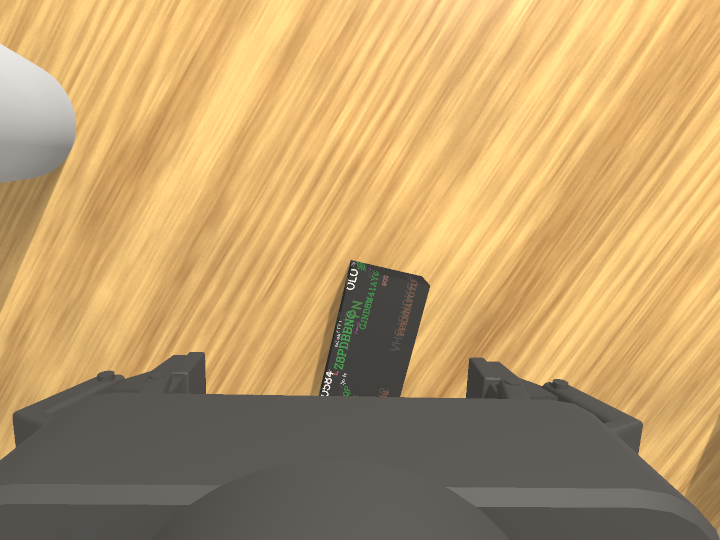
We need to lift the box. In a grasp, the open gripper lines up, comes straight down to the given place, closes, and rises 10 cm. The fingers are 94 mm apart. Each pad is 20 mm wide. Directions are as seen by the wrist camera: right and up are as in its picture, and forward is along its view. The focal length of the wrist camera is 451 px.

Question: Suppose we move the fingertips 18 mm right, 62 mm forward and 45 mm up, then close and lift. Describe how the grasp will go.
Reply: It's held firmly, and lifts cleanly.

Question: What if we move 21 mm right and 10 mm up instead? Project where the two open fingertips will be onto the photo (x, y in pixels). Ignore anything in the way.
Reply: (265, 353) and (524, 358)

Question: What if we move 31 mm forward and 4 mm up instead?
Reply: (231, 355) and (449, 360)
